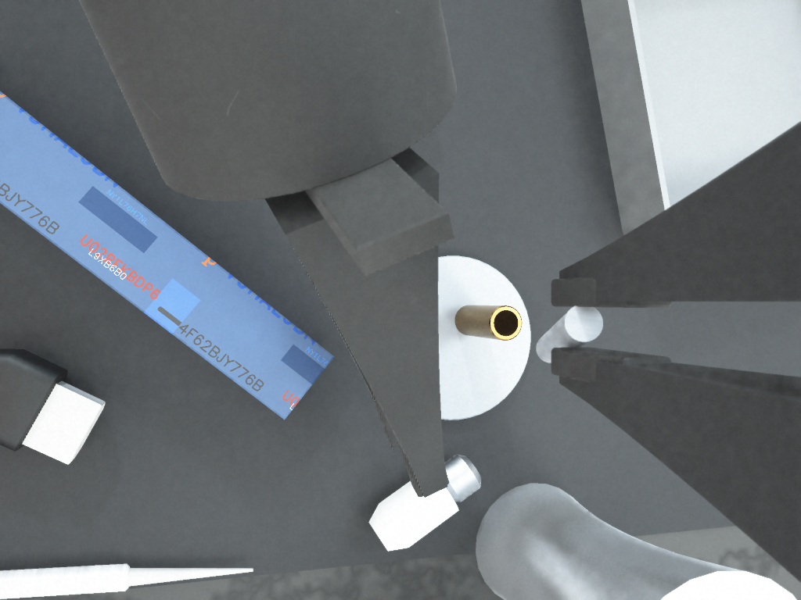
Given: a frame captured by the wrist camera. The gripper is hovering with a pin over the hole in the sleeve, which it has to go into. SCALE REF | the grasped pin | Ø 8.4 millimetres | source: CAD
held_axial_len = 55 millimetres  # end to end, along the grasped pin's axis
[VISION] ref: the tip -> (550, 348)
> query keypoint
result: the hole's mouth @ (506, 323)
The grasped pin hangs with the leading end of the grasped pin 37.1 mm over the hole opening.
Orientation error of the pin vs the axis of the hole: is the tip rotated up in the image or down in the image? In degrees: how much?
down, 8 degrees
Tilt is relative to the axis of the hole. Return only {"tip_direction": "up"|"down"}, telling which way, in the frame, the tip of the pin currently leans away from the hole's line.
{"tip_direction": "down"}
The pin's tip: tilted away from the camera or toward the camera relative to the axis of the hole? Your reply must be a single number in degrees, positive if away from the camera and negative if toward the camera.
18
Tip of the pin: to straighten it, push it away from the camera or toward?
Toward
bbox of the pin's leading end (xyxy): [536, 334, 565, 362]
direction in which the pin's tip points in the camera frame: [0.06, 0.17, 0.98]
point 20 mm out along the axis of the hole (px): (529, 324)
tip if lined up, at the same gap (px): (552, 326)
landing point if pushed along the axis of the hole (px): (503, 341)
